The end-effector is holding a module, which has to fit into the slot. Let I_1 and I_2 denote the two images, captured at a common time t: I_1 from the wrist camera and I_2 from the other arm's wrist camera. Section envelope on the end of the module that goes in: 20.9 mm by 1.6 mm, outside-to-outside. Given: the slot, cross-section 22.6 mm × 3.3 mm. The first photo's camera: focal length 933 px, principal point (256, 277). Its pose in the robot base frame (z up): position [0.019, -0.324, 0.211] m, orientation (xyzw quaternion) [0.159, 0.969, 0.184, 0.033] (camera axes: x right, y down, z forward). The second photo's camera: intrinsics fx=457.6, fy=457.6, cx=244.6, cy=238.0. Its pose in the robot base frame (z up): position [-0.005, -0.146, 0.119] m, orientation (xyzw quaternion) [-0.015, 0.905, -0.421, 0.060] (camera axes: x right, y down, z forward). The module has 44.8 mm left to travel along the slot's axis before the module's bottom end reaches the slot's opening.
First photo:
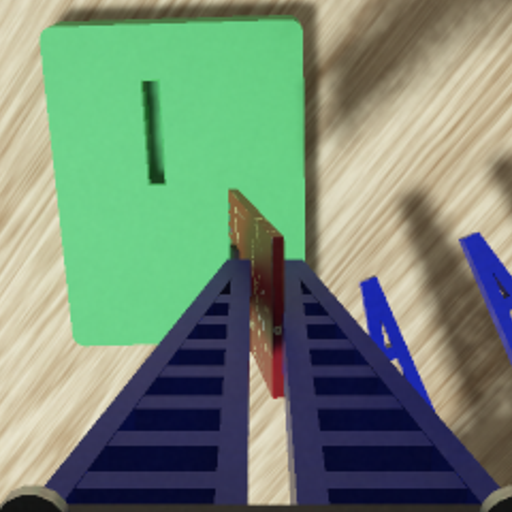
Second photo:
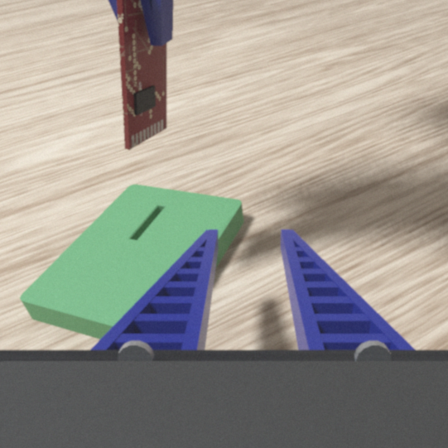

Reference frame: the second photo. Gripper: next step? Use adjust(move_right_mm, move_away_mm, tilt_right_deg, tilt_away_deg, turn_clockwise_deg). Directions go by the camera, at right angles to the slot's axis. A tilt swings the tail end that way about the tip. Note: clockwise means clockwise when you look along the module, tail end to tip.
adjust(-7.4, 19.8, -12, -2, -2)
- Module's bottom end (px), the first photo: (233, 247)
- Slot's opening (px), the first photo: (153, 133)
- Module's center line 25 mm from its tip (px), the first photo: (251, 276)
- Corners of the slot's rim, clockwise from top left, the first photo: (142, 81), (157, 81), (164, 183), (149, 184)
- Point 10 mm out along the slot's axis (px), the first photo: (148, 144)
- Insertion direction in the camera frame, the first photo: [0.01, -0.37, 0.93]
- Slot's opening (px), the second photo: (147, 221)
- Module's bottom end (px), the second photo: (146, 138)
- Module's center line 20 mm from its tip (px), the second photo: (145, 73)
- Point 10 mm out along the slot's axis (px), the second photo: (142, 201)
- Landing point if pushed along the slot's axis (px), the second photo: (174, 246)
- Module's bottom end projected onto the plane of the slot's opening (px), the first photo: (238, 179)

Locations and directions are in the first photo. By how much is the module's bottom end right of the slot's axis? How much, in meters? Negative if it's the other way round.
0.0185

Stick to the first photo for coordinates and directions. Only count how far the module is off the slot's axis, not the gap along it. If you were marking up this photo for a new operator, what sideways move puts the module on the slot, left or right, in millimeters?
Left, 18.5 mm
